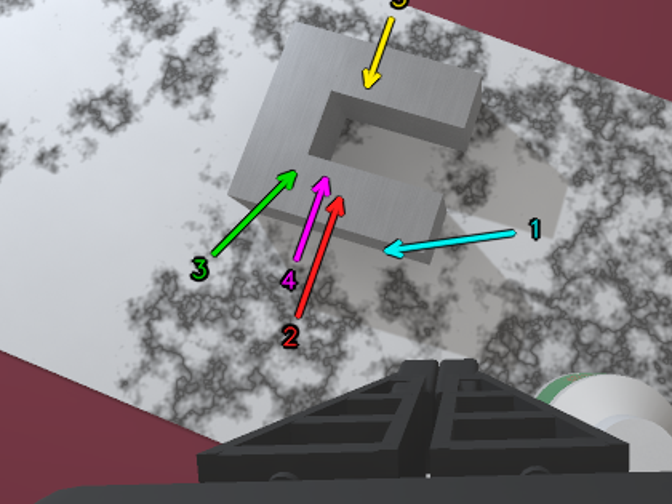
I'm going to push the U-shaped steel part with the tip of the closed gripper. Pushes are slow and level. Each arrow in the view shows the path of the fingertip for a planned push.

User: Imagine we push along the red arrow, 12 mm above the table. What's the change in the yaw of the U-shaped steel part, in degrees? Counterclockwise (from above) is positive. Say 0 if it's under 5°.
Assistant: 0
